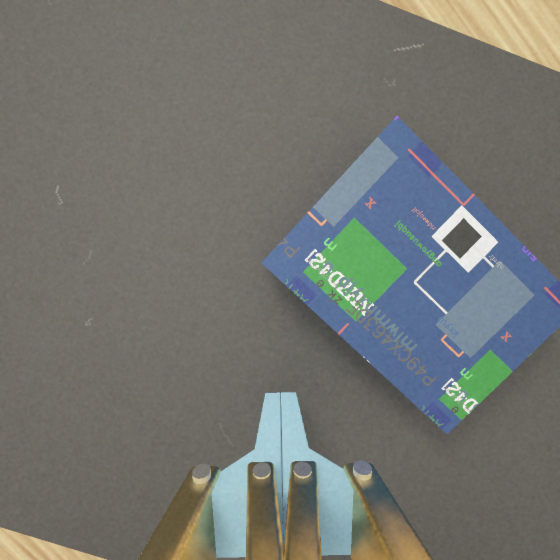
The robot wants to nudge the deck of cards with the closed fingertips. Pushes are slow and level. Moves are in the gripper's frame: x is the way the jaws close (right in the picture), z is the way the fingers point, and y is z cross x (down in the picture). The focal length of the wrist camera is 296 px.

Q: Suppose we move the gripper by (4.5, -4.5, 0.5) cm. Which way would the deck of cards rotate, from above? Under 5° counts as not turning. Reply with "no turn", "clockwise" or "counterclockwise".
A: no turn
